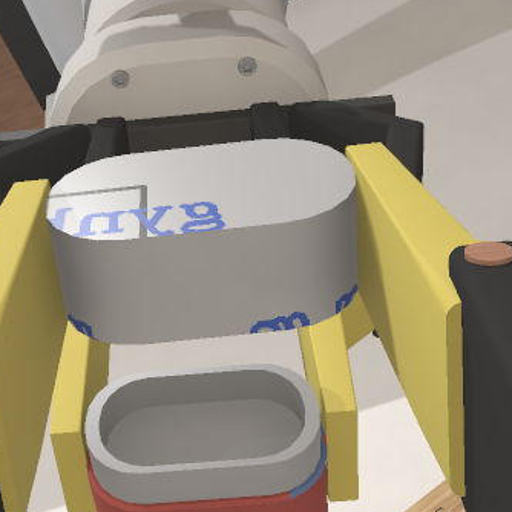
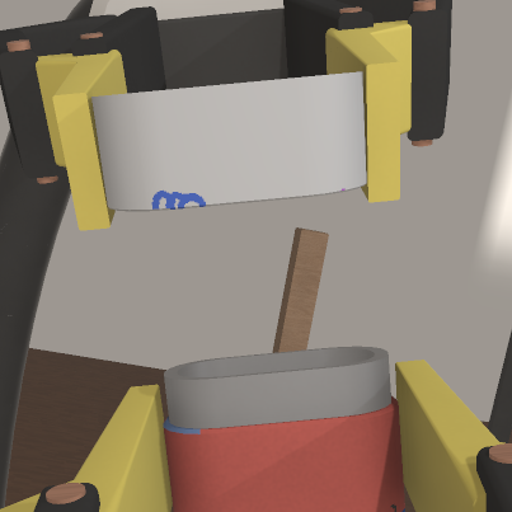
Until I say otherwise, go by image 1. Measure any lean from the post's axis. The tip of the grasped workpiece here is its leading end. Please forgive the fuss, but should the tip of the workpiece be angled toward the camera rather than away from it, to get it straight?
No
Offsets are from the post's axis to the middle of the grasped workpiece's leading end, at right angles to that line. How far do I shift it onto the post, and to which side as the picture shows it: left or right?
4 mm to the left
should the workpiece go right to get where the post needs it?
no
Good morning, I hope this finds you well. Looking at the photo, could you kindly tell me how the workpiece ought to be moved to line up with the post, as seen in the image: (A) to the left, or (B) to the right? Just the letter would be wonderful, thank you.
A
